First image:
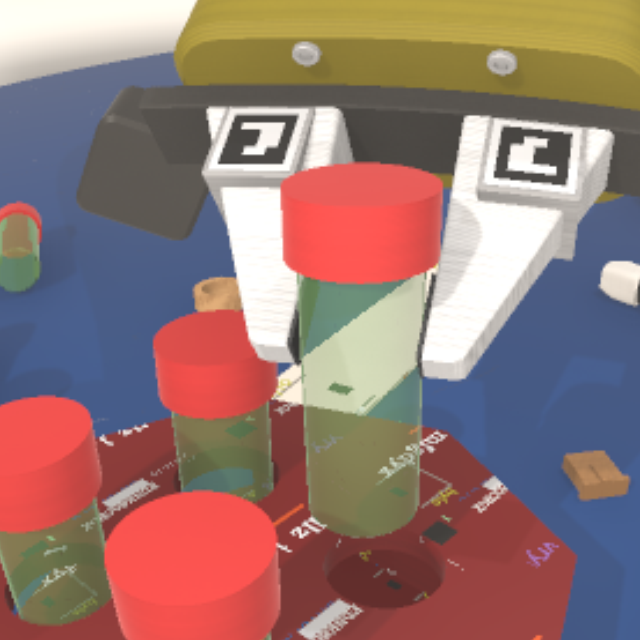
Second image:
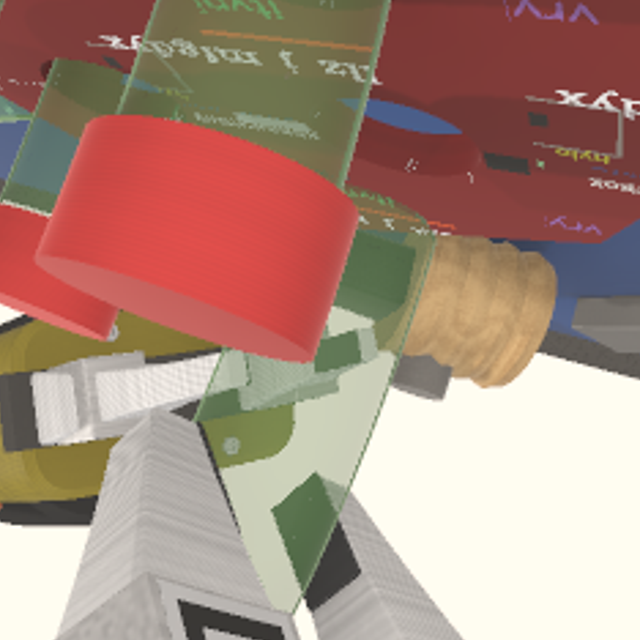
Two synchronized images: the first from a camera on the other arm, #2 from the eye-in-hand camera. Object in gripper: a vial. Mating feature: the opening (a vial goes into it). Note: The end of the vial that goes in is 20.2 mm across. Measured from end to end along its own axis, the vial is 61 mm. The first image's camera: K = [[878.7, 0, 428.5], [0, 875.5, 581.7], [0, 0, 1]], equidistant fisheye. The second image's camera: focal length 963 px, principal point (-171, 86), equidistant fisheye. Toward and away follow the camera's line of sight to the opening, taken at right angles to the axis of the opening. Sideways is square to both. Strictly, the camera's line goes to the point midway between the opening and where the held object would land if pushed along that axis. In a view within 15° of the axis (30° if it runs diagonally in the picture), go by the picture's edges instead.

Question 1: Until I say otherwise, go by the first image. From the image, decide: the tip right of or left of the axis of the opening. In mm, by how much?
4.3 mm left
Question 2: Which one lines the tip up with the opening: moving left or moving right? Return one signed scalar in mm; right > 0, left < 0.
4.3
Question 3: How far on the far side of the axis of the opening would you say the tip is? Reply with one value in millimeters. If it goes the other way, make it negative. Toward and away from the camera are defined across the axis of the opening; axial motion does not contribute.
3.3
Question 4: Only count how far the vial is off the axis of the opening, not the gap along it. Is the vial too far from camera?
Yes
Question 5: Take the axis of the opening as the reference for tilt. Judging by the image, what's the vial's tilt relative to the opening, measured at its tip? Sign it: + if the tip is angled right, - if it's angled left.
1.7°
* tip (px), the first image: (363, 506)
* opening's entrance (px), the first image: (384, 565)
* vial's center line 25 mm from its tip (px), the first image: (362, 389)
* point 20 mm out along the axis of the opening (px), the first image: (388, 481)
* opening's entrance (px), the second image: (394, 139)
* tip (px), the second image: (360, 212)
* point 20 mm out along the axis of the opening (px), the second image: (350, 291)
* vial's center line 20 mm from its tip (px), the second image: (304, 374)
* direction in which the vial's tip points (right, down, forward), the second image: [0.43, -0.88, 0.21]
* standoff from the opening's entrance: 11.7 mm
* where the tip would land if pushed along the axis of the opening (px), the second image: (384, 121)
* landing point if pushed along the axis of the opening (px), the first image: (362, 553)
